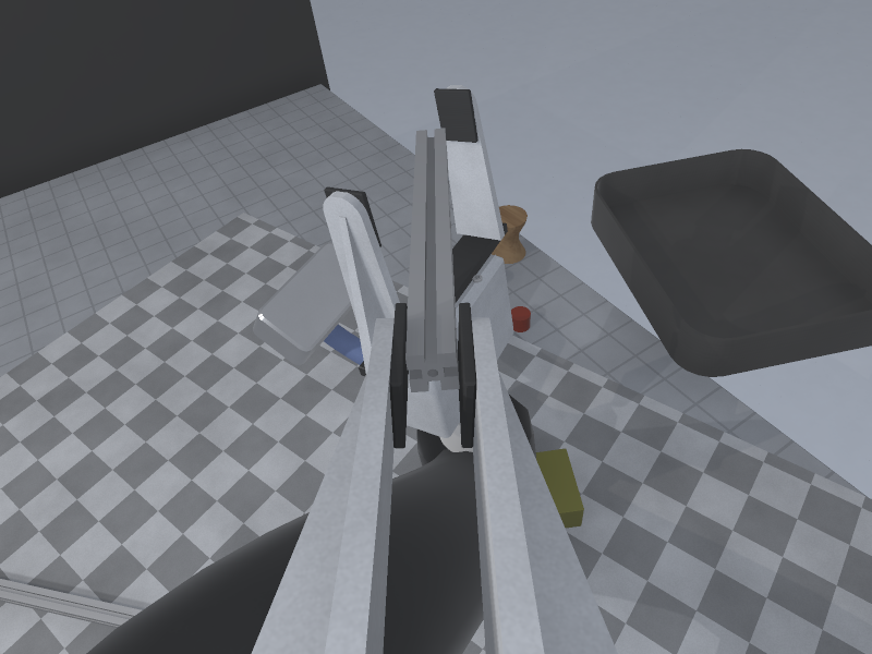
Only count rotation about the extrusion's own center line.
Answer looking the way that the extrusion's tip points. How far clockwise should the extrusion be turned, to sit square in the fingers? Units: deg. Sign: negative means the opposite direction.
6
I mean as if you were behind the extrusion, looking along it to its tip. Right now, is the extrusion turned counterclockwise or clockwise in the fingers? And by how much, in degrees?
counterclockwise, 6°
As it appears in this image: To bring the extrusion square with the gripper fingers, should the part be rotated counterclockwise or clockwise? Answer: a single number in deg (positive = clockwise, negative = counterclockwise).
6
